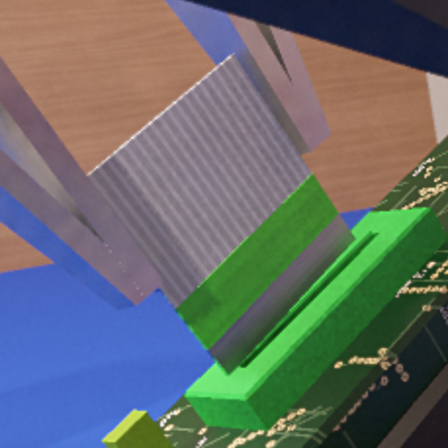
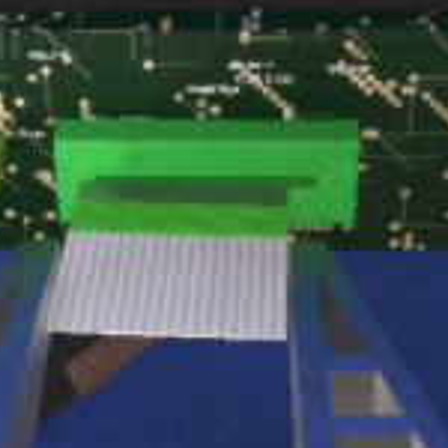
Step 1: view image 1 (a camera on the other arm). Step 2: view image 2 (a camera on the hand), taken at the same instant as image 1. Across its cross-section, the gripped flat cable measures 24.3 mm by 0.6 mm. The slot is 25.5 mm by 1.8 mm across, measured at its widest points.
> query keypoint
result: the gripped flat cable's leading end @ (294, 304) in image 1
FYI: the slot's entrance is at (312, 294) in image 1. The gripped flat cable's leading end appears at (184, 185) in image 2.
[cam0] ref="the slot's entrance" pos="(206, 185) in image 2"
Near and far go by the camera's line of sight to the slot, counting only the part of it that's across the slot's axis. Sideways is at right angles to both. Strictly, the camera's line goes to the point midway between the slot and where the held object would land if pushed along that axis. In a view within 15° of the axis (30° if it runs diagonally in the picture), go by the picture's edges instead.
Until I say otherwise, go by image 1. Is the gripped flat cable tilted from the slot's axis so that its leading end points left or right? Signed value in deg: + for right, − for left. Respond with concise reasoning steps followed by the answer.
Leading end at (294, 304)
20 mm back along its center line: (195, 166)
If it were straight, that would be at (200, 161)
The difference has a component of 6.7 px left
At about 9.33 px/mm, that's 6.7 / 9.33 = 0.7 mm
Its back end leans asin(0.7 / 20) = 2° that way, so its leading end points right
Answer: 2
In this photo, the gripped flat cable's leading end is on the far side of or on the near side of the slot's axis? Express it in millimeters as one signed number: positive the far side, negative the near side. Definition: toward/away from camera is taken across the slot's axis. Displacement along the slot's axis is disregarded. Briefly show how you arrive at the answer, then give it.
Image 1: leading end at (294, 304), slot at (312, 294)
Image 2: leading end at (184, 185), slot at (206, 185)
Let g be the gap along the axis, d the offset away from image 1's camera, and s the offset to the right in image 1
s ≈ -2.4 mm
In image 1 it looks 0.2 mm out along the axis: 0.93 g + 0.38 d = 0.2
In image 2 it looks 0.1 mm out along the axis: 0.57 g - 0.72 d + 0.4 s = 0.1
Solving: g = 0.6 mm, d = -1.0 mm
Answer: -1.0
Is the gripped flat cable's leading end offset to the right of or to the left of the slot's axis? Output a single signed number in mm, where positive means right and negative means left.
-2.4
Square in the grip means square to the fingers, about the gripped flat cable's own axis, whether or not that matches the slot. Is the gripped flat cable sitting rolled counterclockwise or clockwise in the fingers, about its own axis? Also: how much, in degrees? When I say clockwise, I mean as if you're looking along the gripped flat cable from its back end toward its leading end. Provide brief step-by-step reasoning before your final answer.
Across its leading end, its midline runs from (229, 373) to (352, 241)
Square in the fingers, that would run from (230, 373) to (352, 241)
So it's rolled about 0°
Answer: 0°
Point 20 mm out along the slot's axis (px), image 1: (221, 153)
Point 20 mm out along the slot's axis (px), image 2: (202, 293)
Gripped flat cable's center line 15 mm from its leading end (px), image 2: (174, 264)
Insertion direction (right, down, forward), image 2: [0.00, -0.47, 0.88]
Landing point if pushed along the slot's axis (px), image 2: (184, 182)
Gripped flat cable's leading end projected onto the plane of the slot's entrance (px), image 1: (297, 308)
